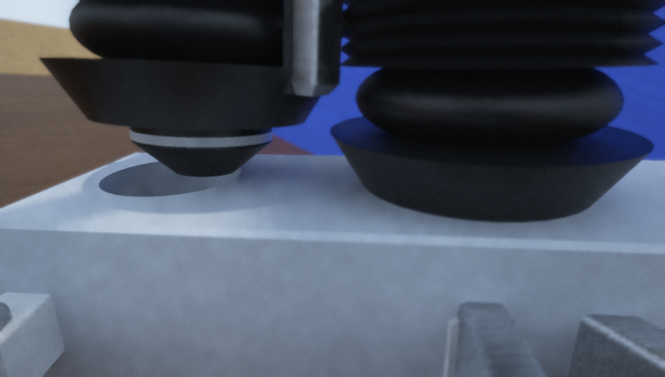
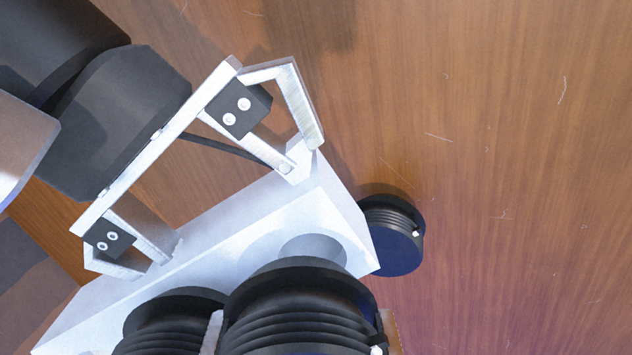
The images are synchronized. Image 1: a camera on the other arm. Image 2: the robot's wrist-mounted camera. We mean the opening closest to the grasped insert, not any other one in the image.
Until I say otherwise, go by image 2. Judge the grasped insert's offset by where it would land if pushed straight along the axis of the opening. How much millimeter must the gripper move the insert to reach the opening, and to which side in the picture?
4.9 mm to the right
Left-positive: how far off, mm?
4.9 mm
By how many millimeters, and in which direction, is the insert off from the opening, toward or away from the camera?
5.2 mm away from the camera
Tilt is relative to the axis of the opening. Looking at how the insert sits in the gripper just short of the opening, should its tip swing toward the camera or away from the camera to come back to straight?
Its tip should swing 5° away from the camera.
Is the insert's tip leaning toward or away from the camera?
It's leaning toward the camera.
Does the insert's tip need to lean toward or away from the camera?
It needs to lean away from the camera.
